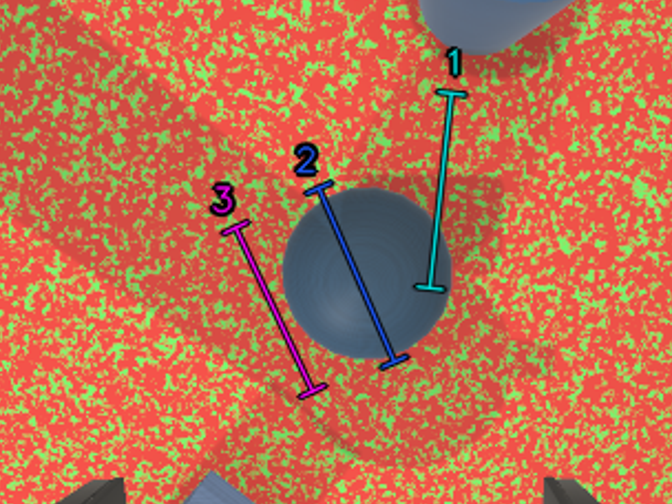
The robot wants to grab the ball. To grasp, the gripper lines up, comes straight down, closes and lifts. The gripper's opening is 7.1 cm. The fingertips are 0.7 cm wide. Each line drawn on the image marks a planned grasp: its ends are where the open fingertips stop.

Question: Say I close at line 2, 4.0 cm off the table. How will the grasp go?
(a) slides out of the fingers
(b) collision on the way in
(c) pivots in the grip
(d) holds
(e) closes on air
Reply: d
